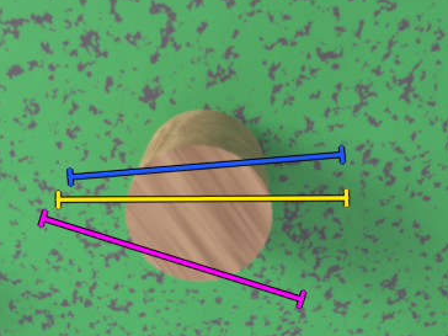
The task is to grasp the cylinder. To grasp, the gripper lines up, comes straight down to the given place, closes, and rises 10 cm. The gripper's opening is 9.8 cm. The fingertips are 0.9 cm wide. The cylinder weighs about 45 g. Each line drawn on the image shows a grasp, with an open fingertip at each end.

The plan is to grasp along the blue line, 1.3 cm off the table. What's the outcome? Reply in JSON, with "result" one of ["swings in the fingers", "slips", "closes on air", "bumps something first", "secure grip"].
{"result": "secure grip"}
